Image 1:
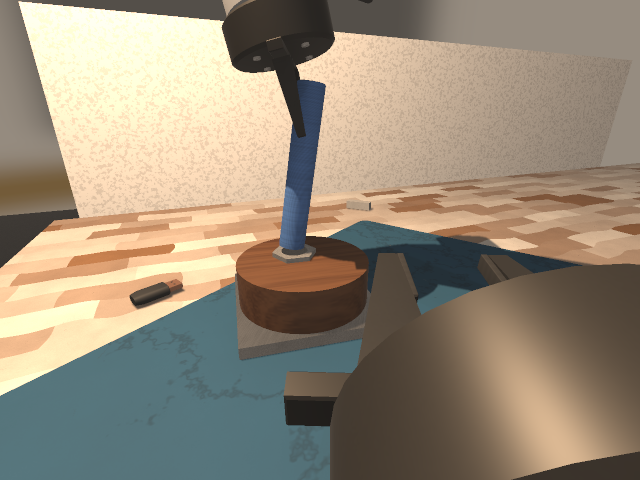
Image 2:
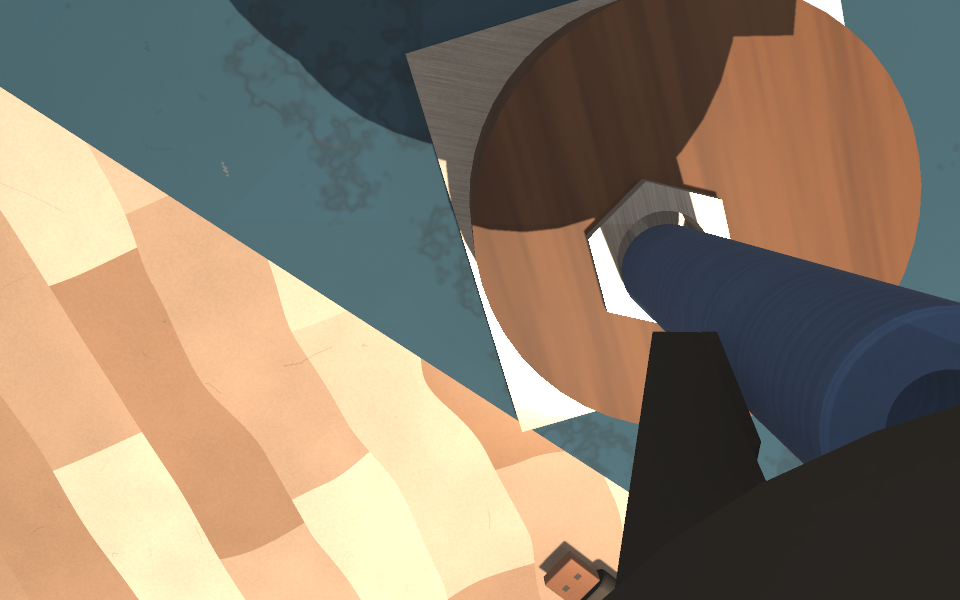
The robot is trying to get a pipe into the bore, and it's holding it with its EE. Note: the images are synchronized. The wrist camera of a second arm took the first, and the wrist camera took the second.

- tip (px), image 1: [291, 245]
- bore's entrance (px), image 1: [294, 250]
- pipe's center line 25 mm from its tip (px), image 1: [295, 214]
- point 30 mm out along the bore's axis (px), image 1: [293, 214]
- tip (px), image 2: [667, 269]
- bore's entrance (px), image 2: [663, 256]
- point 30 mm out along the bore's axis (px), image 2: [702, 293]
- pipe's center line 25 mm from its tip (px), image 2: [692, 283]
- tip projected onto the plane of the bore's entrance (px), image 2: [662, 264]
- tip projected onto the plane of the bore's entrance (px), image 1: [292, 250]
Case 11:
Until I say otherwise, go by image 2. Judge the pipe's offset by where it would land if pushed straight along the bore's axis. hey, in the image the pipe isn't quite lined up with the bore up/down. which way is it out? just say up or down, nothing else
down
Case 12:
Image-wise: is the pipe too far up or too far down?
Too far down
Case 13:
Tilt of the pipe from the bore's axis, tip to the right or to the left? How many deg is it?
4 degrees right
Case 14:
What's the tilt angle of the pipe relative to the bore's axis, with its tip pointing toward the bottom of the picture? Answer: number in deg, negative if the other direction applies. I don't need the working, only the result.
8
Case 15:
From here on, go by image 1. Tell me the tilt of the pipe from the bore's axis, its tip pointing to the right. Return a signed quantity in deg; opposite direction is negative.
-8
